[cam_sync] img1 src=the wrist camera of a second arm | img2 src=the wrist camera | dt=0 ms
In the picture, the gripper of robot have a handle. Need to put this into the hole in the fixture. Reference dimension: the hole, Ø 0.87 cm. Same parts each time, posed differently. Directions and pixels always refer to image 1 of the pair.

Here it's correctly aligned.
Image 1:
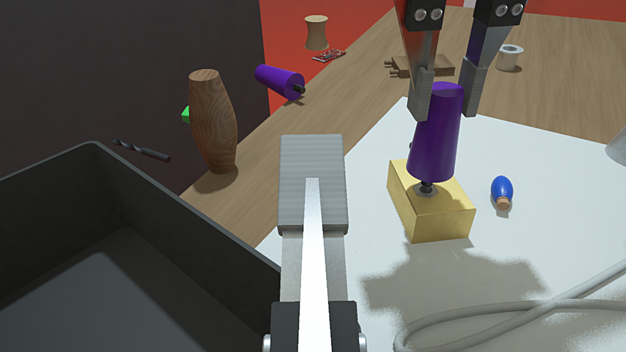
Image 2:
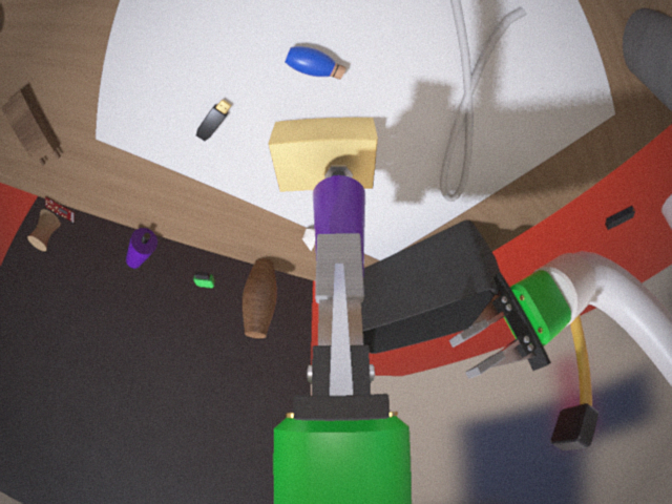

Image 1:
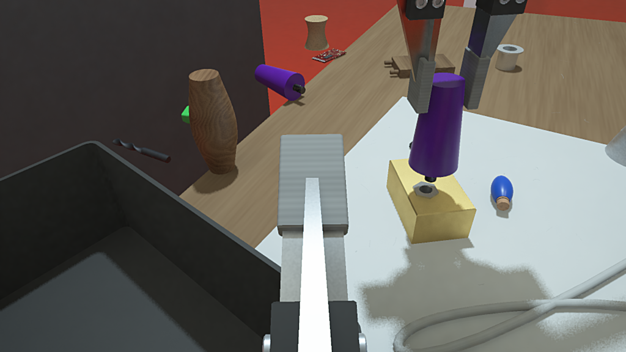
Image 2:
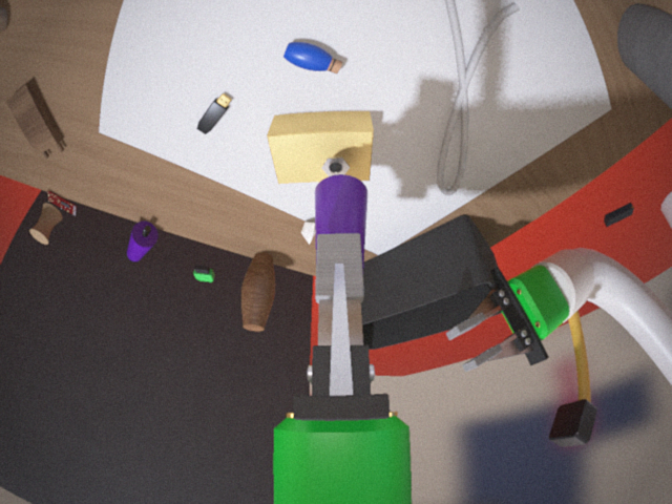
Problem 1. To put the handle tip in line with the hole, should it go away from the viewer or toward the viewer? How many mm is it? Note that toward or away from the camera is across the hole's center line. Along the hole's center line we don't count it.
3.1 mm away
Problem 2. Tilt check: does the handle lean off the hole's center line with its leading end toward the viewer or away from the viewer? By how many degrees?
0 degrees
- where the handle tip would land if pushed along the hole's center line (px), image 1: [427, 192]

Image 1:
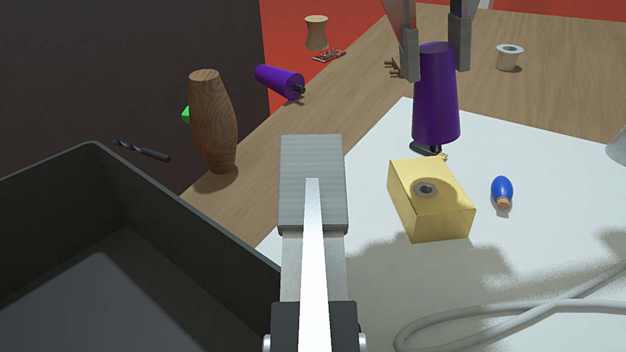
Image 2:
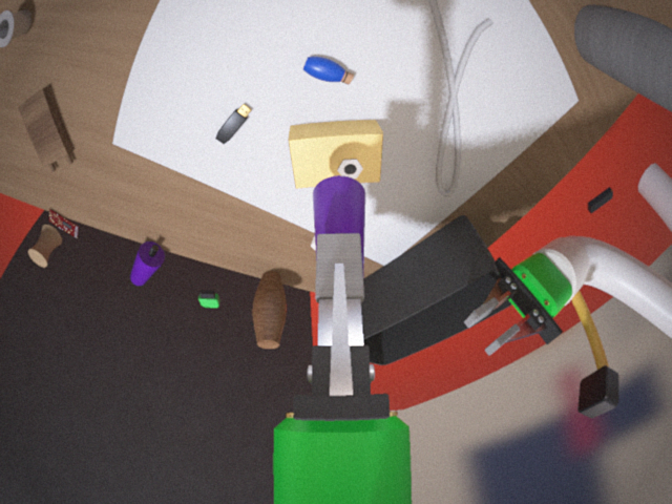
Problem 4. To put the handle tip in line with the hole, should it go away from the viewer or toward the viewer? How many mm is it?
12.3 mm toward
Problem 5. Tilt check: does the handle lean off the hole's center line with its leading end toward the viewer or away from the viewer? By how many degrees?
1 degree toward
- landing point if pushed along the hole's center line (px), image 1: [430, 179]

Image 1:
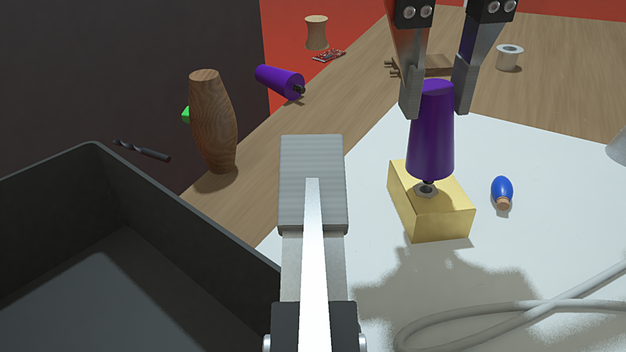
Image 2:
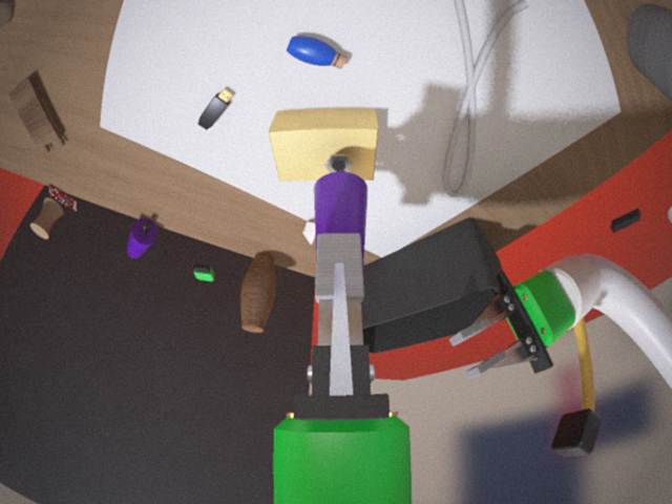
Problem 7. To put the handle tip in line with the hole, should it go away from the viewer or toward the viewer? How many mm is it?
1.4 mm away
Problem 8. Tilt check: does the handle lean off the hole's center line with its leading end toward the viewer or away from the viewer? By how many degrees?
3 degrees away
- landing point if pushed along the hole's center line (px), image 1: [426, 190]
